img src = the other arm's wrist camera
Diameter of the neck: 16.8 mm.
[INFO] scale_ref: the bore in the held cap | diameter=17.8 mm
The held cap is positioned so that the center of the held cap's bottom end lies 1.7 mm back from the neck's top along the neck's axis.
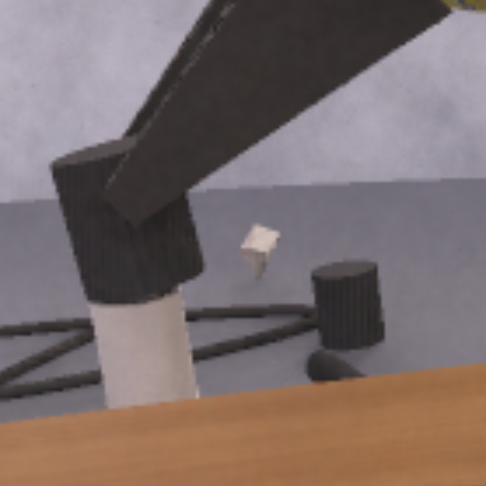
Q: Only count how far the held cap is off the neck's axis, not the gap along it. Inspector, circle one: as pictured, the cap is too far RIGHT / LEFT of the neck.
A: Right
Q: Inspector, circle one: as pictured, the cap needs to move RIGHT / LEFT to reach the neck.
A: Left
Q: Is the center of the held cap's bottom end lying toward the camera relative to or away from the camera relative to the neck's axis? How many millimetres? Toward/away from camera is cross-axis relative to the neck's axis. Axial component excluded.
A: Unclear from this view: somewhere between 10.0 mm toward and 2.0 mm away. I'd look again from closer, or from another side.
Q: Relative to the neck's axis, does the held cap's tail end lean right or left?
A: left
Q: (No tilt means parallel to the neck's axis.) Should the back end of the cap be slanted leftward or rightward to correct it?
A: It should be slanted rightward.
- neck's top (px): [134, 293]
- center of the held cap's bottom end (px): [145, 282]
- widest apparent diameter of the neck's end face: 92 px
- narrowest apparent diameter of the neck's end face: 22 px
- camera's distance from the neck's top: 27.7 cm
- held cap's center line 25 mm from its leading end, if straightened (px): [122, 147]
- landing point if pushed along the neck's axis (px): [147, 291]
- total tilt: 5 degrees
